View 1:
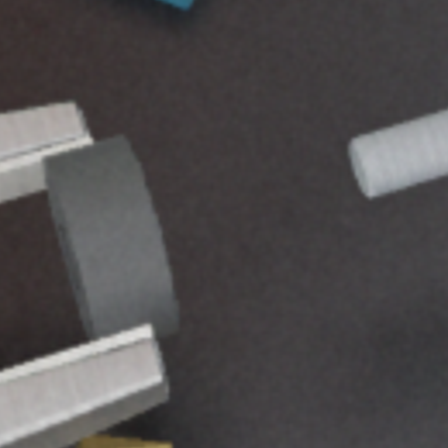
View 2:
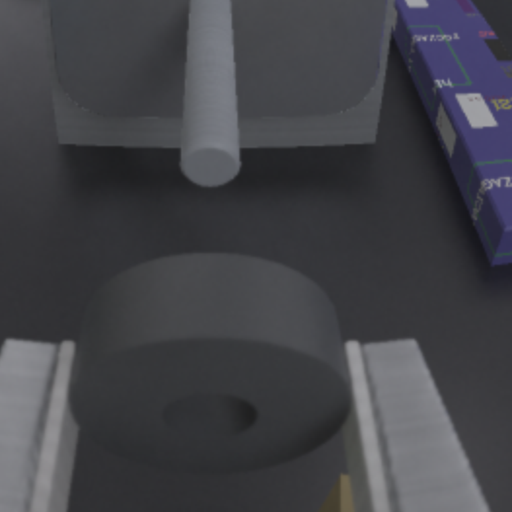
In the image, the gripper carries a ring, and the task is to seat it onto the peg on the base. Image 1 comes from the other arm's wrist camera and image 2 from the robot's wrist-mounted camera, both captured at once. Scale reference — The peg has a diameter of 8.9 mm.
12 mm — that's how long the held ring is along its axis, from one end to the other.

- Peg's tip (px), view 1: [358, 169]
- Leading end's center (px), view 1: [150, 233]
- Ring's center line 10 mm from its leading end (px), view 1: [80, 252]
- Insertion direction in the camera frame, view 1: [0.94, -0.28, 0.18]
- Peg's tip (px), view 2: [210, 167]
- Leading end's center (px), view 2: [210, 335]
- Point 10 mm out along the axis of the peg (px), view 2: [210, 213]
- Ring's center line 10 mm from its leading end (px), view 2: [210, 404]
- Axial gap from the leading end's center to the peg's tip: 31.2 mm
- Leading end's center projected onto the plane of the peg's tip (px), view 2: [210, 166]
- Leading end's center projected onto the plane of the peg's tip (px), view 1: [358, 168]
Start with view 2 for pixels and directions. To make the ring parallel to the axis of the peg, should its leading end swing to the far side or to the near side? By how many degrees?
Near side, 3°
